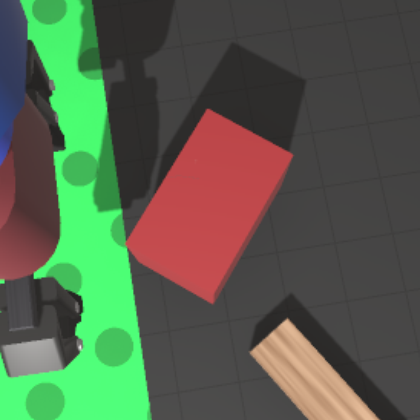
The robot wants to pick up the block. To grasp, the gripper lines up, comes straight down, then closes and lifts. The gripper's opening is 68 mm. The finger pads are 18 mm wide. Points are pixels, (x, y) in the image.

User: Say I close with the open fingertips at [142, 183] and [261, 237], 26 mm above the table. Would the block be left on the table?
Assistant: No
